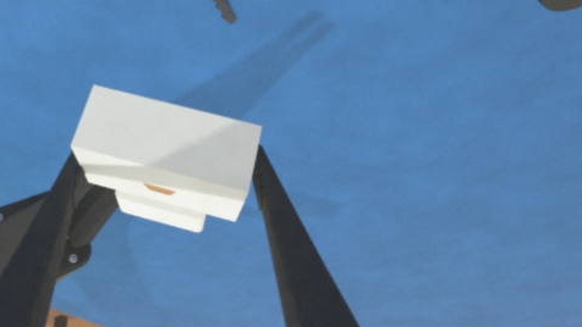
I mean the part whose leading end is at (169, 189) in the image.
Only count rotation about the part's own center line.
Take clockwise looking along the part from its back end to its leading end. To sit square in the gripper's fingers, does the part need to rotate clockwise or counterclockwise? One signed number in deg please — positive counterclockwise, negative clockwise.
15
